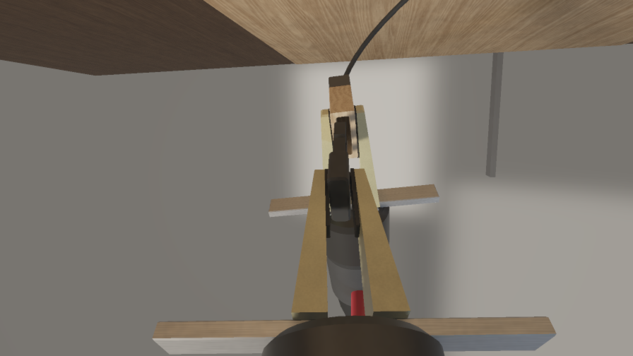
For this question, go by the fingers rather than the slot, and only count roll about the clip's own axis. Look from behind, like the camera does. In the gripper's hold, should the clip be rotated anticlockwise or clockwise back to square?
It should be rotated clockwise by 4 degrees.
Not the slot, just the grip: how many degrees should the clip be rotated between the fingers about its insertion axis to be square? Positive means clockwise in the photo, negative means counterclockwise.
4°
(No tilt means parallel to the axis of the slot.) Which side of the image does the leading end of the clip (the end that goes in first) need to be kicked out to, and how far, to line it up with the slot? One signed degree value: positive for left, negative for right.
4°
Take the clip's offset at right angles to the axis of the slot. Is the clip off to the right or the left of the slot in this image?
The left
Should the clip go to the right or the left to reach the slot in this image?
The right
